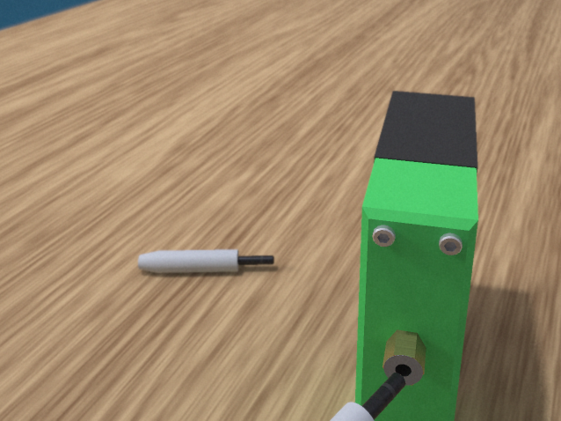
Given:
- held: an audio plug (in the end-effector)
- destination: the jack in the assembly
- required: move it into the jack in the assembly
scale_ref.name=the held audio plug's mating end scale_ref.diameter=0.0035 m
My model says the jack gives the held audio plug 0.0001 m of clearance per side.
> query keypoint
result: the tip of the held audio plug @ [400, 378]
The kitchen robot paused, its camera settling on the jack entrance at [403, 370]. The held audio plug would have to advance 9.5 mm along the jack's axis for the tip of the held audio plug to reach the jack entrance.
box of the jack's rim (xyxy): [395, 363, 411, 376]
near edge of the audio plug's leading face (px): [400, 374]
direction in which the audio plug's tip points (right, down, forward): [0.65, -0.30, 0.70]
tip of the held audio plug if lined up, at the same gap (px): [399, 403]
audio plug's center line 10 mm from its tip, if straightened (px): [395, 417]
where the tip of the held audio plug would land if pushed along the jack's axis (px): [403, 346]

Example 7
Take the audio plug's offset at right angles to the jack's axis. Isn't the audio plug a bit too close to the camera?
Yes

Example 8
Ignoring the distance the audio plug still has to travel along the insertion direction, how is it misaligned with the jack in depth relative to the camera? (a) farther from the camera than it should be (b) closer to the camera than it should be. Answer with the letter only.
b
